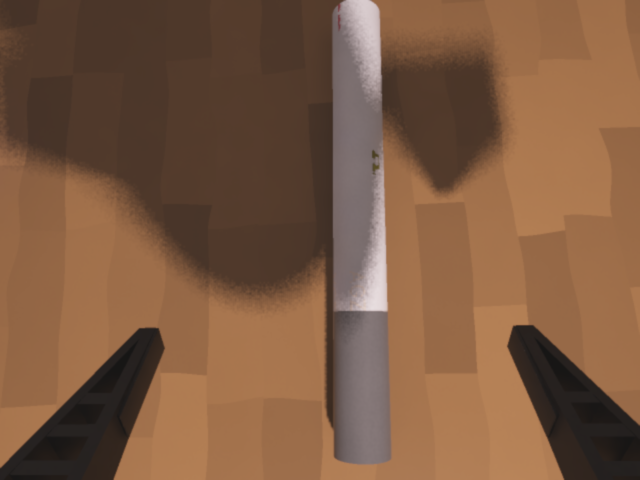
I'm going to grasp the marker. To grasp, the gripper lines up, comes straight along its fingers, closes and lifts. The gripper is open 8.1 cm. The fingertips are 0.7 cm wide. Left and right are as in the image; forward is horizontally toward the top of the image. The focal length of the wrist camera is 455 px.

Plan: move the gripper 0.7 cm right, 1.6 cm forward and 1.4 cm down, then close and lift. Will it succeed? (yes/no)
no

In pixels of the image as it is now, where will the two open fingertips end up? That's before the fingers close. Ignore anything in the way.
(209, 275) and (510, 272)
